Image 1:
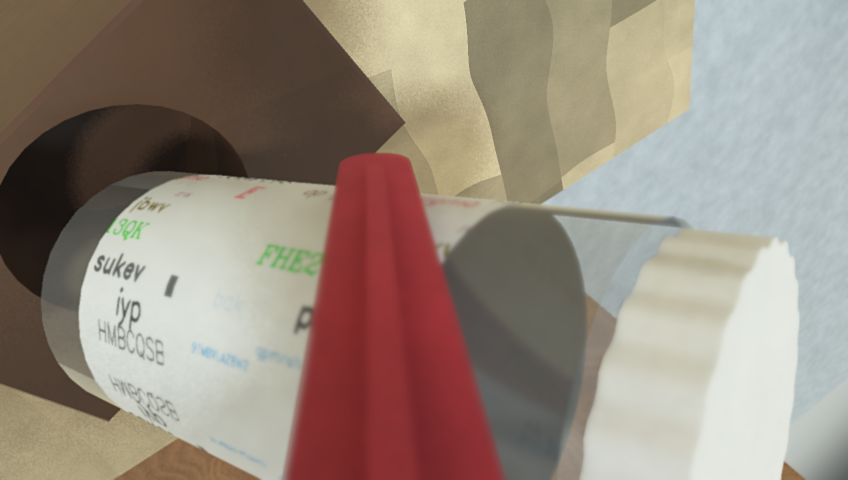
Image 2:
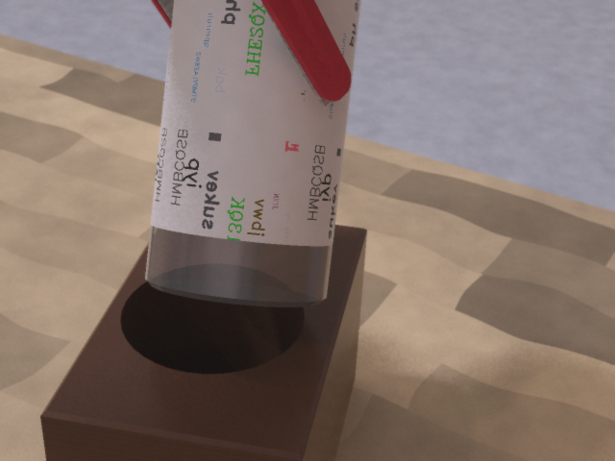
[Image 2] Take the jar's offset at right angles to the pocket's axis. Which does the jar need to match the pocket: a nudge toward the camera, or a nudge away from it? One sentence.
It needs a nudge away from the camera.
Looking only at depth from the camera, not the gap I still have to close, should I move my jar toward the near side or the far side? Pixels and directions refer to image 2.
Toward the far side.
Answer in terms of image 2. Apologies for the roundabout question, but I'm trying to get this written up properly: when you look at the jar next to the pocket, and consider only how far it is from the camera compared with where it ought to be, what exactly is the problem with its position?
It's too close to the camera
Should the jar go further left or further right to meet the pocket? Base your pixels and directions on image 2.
left
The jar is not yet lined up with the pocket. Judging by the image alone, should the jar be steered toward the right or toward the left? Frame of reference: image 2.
Toward the left
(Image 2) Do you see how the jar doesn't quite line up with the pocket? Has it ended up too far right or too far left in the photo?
It's ended up too far right.
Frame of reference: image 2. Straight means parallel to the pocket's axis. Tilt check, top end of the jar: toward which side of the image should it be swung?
Left
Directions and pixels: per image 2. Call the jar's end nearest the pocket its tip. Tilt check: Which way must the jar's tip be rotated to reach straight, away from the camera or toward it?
The tip must be rotated 28° away from the camera.
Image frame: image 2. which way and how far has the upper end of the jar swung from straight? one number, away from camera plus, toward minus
+28°
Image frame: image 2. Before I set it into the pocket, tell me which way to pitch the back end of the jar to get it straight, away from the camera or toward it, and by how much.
Toward the camera by 28°
